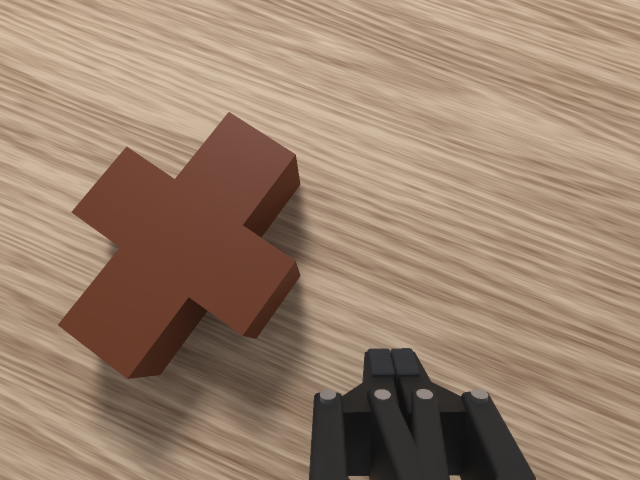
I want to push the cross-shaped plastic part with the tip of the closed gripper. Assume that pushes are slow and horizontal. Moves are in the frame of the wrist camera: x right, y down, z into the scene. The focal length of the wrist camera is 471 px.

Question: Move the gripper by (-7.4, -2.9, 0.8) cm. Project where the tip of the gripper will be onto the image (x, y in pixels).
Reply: (178, 290)

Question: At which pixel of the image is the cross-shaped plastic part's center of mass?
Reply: (193, 246)

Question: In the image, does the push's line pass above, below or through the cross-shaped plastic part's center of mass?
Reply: Below it

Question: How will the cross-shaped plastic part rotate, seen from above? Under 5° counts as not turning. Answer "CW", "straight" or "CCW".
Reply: CW

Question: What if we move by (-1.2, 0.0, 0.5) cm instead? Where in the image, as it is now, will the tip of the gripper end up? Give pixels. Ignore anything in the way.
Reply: (352, 375)

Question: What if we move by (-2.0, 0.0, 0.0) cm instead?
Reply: (329, 379)
